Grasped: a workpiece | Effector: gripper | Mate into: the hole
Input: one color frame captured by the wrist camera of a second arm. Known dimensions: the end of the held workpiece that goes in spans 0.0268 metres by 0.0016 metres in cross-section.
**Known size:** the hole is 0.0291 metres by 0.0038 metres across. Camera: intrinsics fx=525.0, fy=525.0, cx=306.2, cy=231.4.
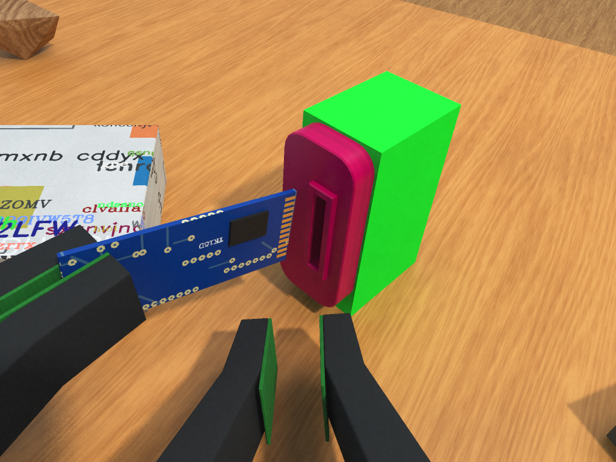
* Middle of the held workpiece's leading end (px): (290, 225)
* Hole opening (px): (316, 235)
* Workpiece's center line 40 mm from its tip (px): (167, 264)
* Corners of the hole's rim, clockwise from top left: (315, 195), (324, 202), (316, 270), (308, 263)
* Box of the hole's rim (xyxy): [308, 195, 324, 270]
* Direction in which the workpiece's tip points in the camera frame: [0.80, -0.27, 0.53]
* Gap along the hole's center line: 6 mm
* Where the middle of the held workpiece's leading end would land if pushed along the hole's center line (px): (302, 217)
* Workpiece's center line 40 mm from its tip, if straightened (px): (182, 293)
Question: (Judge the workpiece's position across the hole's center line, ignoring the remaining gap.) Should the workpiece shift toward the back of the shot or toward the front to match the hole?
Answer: Toward the front
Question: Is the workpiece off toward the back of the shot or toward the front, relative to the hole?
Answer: Toward the back
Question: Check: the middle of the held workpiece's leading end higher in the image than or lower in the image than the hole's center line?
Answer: Higher
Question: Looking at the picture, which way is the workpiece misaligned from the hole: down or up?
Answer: Up
